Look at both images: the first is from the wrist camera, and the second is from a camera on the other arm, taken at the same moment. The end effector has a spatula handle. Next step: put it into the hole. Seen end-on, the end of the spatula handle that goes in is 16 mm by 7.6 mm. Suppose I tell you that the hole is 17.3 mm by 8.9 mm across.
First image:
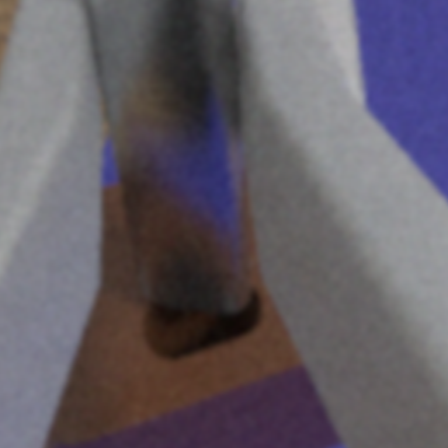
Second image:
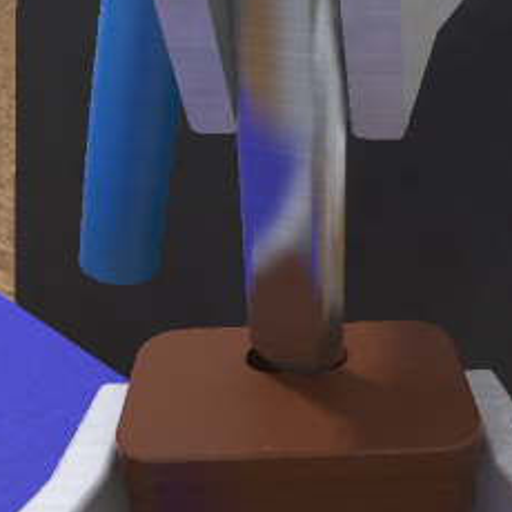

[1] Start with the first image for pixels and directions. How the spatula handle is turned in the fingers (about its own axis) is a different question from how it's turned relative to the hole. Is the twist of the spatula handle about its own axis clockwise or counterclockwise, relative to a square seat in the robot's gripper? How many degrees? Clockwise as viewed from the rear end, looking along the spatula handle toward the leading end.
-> 13 deg clockwise
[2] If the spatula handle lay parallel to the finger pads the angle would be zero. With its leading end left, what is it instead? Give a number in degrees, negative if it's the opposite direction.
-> -2
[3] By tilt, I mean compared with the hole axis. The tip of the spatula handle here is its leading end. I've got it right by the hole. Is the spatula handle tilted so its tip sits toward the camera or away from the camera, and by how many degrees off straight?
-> Tip toward the camera, 3°
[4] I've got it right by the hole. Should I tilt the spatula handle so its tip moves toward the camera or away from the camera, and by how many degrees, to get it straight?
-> Tip away from the camera, 3°
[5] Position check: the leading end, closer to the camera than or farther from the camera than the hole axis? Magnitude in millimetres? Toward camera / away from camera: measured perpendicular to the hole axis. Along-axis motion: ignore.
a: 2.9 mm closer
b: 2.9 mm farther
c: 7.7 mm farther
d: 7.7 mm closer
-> b
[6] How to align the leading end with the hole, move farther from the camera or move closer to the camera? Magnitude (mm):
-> 2.9 mm closer
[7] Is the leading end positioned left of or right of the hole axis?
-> left
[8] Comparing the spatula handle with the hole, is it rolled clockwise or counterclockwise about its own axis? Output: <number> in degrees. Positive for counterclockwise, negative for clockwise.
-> -29
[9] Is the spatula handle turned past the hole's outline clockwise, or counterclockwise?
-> clockwise
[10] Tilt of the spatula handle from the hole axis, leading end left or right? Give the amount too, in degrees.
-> 2 deg right
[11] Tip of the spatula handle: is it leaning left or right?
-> Right.
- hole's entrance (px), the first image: (202, 317)
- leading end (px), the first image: (196, 295)
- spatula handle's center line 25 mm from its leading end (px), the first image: (184, 199)
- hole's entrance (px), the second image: (296, 355)
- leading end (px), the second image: (296, 364)
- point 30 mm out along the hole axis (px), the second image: (290, 189)
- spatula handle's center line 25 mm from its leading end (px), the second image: (293, 230)
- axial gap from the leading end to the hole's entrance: 0.4 mm
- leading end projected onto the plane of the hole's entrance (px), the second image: (296, 366)
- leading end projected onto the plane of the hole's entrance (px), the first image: (196, 296)
